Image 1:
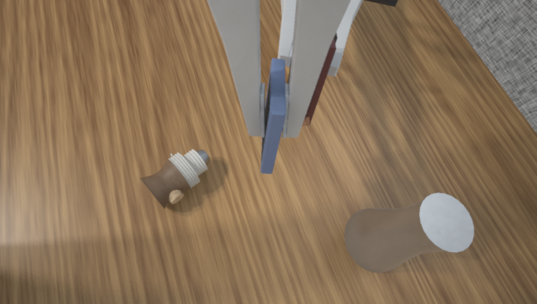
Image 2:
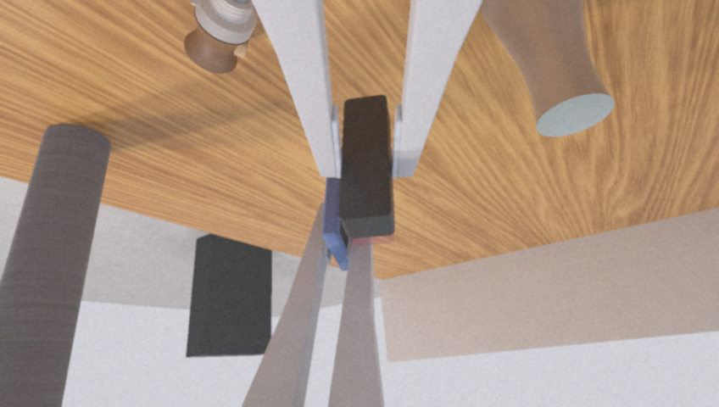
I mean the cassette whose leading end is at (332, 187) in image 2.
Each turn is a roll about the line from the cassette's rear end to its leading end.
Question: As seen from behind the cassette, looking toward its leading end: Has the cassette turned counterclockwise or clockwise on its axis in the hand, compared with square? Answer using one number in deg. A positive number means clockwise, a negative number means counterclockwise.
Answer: 5.8
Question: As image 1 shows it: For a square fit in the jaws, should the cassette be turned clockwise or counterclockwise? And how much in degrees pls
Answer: 5.8° counterclockwise
